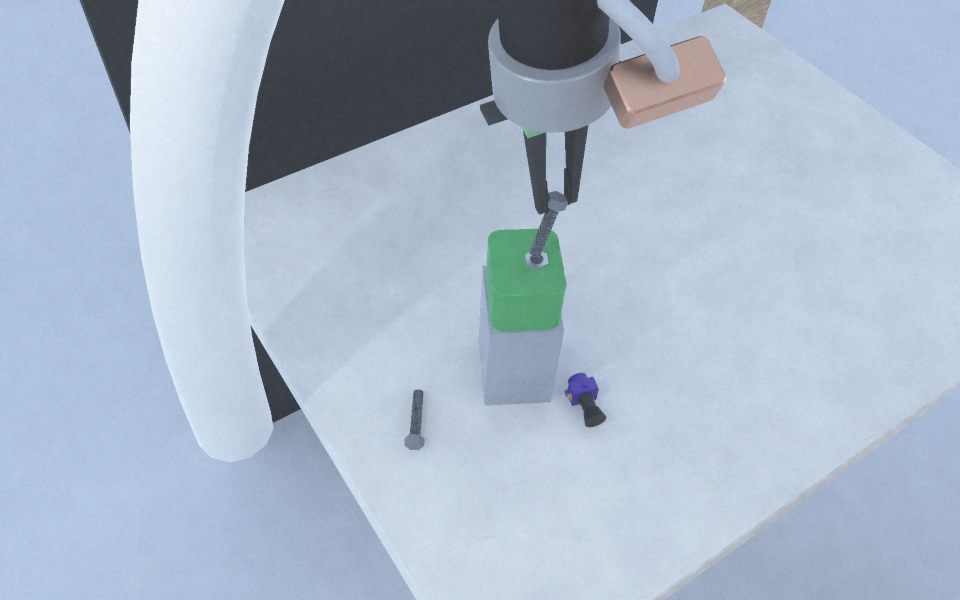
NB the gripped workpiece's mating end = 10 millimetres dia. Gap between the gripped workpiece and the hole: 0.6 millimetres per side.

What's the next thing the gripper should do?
Tilt the gripped workpiece's upper end 12° left and 13° towards the camera, pivoting on its lower end. Shift the gripped workpiece 2 mm right and 1 mm towards the camera. Then push it straight in.
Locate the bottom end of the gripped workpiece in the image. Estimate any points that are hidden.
[534, 253]
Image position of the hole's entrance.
[536, 258]
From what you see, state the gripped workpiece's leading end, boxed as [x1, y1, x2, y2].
[529, 249, 540, 257]
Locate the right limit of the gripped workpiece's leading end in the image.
[540, 255]
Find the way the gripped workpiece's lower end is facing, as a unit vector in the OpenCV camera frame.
[-0.27, 0.73, 0.63]
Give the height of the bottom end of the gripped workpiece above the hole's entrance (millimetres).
5
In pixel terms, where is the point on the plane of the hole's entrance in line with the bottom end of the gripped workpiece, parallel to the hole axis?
[534, 257]
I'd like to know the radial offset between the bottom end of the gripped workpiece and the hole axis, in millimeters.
2
